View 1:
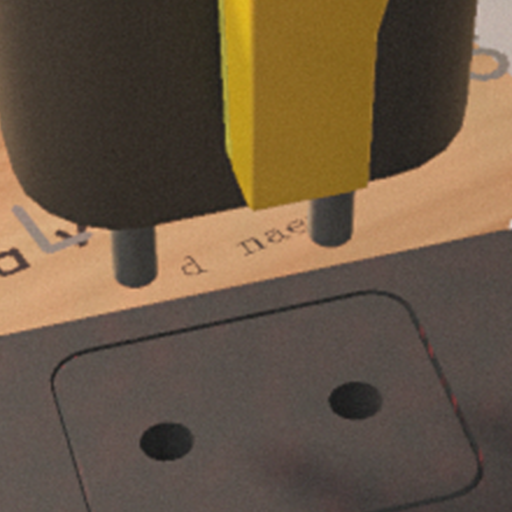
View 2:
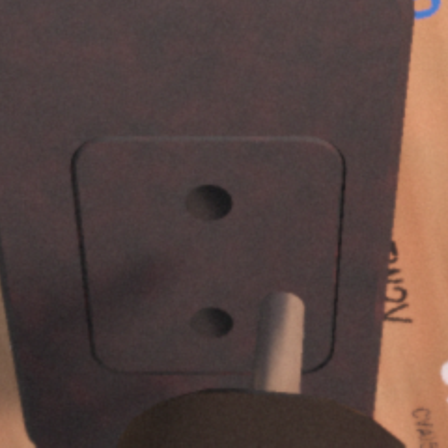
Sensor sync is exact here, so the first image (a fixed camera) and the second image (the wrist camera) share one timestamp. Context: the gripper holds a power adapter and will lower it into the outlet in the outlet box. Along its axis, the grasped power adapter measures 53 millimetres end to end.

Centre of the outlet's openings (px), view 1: (261, 421)
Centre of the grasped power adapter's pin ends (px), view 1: (233, 254)
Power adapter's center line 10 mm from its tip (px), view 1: (232, 178)
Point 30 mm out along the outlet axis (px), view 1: (251, 179)
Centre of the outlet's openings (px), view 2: (210, 265)
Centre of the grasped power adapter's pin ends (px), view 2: (280, 369)
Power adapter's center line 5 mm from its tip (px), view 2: (277, 411)
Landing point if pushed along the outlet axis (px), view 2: (276, 264)
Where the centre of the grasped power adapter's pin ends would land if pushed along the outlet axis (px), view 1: (239, 368)

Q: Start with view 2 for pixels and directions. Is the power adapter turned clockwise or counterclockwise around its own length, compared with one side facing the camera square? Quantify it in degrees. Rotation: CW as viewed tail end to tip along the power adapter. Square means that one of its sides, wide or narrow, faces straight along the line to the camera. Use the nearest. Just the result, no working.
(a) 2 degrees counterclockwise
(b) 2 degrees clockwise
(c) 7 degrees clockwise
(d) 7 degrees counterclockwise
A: a

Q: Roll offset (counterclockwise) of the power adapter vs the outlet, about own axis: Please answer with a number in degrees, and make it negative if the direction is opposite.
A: 0

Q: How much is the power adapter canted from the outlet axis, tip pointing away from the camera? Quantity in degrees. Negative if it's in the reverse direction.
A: 0

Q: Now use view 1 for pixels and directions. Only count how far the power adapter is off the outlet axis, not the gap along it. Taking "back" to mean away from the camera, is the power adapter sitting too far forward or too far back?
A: too far back

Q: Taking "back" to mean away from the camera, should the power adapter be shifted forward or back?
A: forward
